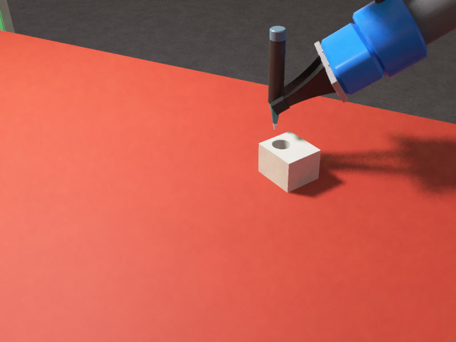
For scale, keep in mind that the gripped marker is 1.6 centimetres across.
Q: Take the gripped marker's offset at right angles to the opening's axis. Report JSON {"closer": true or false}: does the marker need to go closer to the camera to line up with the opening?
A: {"closer": true}
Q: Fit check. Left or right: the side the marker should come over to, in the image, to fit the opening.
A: Right
